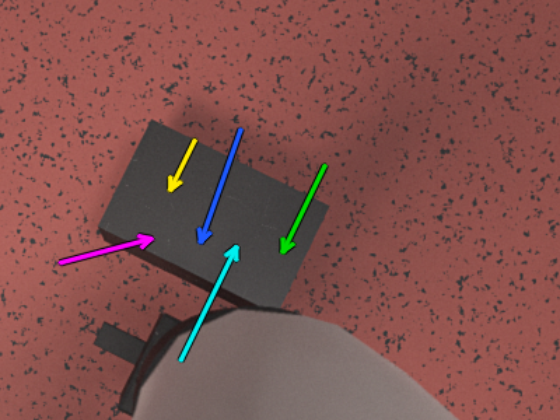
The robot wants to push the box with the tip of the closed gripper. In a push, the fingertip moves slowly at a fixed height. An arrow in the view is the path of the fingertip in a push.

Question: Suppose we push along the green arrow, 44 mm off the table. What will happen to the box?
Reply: It slides, and turns clockwise by about 30° (seen from above).
